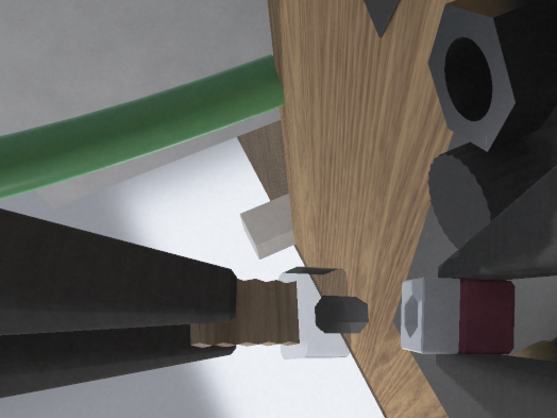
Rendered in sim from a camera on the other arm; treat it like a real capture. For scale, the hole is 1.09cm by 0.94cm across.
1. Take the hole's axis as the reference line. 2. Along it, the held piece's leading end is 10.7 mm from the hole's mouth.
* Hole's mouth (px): [410, 315]
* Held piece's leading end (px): [358, 315]
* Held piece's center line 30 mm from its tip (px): [255, 313]
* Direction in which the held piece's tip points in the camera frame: [0.83, 0.01, 0.56]
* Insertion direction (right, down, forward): [0.99, 0.02, 0.16]
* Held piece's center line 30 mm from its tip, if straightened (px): [244, 312]
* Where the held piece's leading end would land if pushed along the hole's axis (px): [397, 315]
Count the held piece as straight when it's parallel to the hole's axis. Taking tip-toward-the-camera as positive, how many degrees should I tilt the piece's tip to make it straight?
25 degrees
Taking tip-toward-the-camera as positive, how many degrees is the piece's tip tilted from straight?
-25 degrees
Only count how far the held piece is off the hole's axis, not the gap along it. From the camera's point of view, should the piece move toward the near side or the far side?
Toward the near side.
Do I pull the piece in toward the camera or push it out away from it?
Pull it in toward the camera, 11.0 mm.
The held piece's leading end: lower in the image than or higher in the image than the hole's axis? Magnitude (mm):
Lower, 0.3 mm
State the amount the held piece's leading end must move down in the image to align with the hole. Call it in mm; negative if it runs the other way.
-0.3
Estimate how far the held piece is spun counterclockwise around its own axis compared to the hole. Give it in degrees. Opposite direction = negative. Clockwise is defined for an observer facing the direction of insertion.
8
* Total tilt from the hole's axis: 25 degrees
